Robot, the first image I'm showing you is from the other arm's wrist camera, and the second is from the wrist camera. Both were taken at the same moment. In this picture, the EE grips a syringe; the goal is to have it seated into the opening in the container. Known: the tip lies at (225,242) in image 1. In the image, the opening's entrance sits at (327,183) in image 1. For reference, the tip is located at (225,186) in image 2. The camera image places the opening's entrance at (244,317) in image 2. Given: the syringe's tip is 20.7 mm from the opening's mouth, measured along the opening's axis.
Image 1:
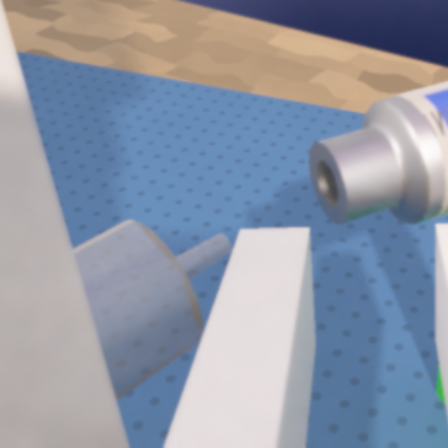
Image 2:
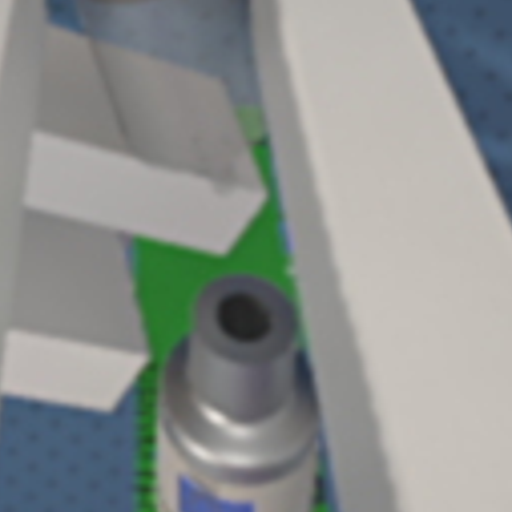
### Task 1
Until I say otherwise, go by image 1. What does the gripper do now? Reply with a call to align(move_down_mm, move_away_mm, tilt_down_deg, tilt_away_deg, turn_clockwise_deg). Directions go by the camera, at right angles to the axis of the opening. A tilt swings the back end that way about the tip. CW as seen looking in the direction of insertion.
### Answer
align(-4.4, 0.7, -12, 13, 0)
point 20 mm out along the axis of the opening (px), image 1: (220,216)
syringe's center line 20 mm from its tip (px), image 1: (119,308)
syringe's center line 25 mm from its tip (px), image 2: (176,40)
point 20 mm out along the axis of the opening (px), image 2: (251,207)
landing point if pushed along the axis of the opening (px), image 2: (219,299)
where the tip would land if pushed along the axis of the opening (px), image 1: (336,206)

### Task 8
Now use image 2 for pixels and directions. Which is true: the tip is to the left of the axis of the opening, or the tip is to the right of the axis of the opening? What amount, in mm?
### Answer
left, 4 mm

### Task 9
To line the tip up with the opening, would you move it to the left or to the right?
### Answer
right
